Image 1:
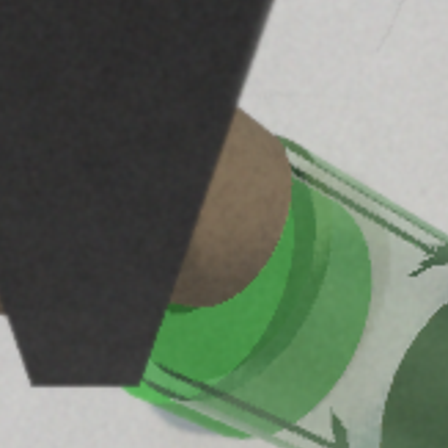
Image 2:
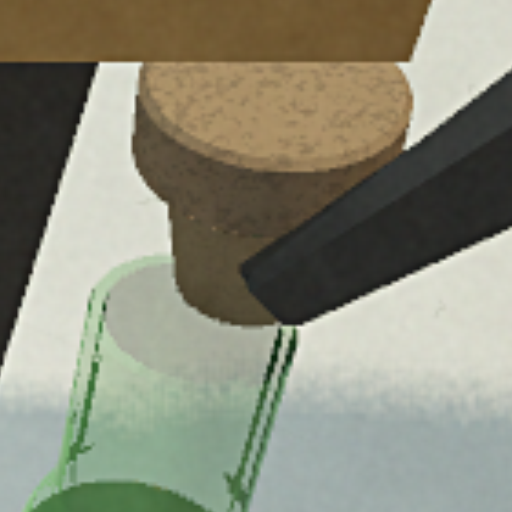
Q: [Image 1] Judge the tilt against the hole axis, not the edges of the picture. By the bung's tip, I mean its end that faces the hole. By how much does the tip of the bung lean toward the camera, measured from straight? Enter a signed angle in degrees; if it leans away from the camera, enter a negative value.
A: 4°
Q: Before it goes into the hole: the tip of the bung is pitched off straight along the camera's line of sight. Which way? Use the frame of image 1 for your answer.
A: Toward the lens
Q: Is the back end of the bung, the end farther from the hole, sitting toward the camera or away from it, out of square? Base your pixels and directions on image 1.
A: Away from it
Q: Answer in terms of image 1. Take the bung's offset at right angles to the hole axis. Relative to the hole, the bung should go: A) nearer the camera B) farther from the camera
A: B
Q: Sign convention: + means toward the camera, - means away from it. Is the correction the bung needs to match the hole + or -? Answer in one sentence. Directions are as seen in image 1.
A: The correction is -.
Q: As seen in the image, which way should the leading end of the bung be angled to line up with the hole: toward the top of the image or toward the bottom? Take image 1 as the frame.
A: bottom
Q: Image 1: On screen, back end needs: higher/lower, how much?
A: Higher, 4°
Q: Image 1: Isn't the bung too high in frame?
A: Yes
